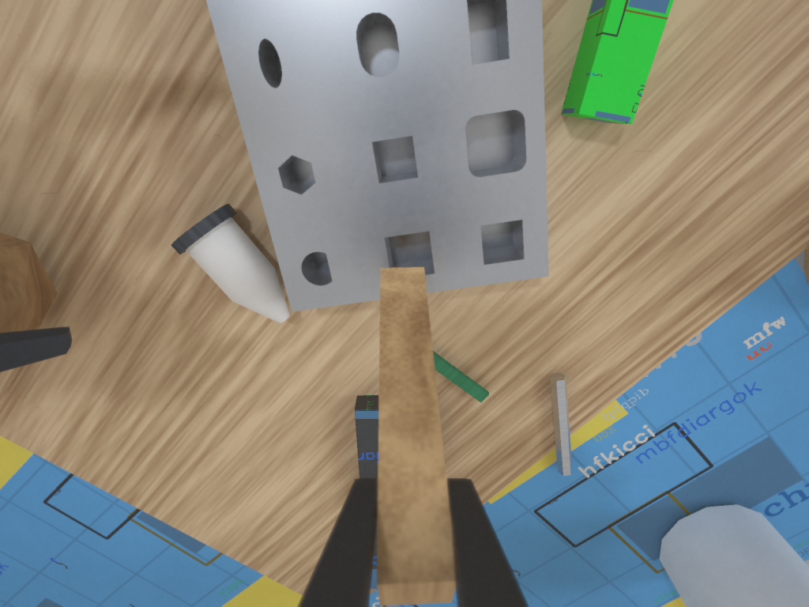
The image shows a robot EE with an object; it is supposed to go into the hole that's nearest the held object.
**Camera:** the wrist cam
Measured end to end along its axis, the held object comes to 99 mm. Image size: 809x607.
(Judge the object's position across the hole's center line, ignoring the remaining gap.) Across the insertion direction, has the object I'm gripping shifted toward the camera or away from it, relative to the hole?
It has shifted away from the camera.
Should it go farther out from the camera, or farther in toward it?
Farther in toward the camera, 6.3 mm.
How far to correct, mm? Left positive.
-2.9 mm
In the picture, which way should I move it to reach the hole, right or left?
right
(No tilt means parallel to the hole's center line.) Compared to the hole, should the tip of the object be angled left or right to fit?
Right.
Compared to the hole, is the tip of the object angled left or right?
Left.
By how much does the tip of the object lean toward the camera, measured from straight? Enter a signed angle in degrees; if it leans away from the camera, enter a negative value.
19.9°
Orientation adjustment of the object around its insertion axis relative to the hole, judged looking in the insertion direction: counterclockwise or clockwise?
counterclockwise
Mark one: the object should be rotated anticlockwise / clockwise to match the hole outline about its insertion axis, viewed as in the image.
anticlockwise
